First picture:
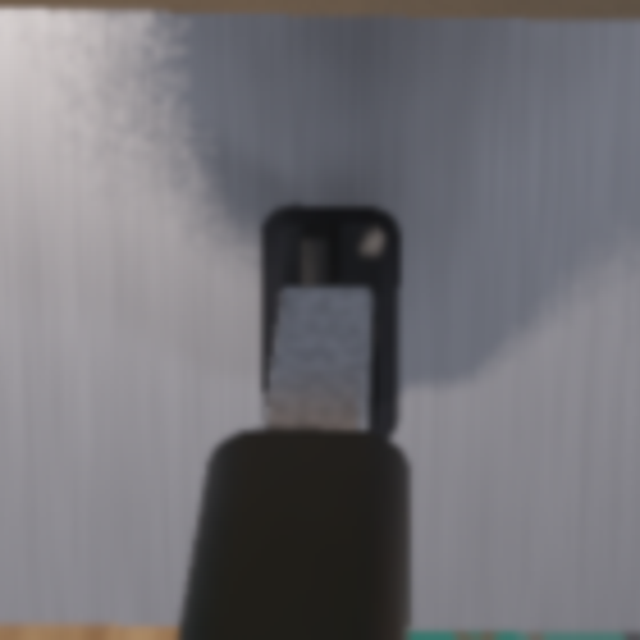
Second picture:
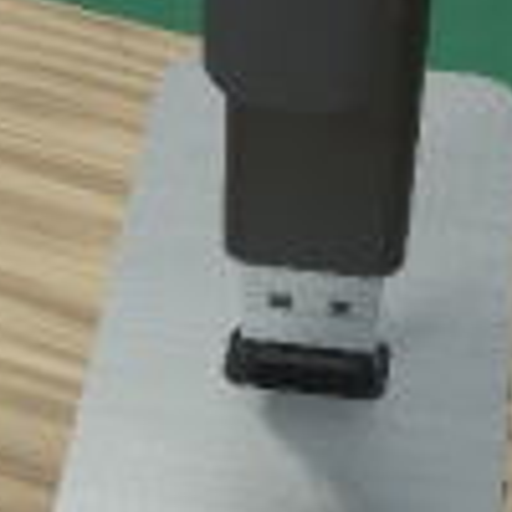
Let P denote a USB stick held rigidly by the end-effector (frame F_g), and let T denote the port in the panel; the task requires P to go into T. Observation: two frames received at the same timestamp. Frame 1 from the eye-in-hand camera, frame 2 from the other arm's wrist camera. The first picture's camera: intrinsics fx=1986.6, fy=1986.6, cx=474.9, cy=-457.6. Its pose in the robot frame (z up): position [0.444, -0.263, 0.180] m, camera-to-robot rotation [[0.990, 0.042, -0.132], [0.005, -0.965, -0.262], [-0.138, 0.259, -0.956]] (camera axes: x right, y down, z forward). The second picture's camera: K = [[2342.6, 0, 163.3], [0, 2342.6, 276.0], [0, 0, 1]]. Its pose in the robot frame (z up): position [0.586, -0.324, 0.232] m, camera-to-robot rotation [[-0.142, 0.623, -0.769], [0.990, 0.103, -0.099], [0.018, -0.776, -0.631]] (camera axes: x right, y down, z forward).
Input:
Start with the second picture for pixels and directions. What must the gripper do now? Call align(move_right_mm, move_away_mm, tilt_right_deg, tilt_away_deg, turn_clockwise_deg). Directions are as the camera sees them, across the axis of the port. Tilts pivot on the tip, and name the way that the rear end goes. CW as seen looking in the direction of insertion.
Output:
align(-0.1, 0.1, 0, 0, 0)
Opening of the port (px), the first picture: (330, 327)
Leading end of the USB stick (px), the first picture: (326, 386)
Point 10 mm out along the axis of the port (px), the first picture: (316, 460)
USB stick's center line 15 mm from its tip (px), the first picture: (304, 617)
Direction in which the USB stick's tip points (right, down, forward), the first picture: [-0.01, -0.26, 0.96]
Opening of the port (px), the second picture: (307, 362)
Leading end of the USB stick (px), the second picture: (310, 328)
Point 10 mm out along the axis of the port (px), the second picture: (311, 288)
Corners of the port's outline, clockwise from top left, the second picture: (241, 333), (379, 349), (374, 392), (233, 376)
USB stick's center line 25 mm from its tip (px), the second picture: (323, 126)
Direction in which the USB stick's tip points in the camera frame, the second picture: [0.01, 0.68, 0.74]
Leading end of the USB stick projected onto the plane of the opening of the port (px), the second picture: (308, 363)
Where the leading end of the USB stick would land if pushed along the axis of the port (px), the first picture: (333, 325)
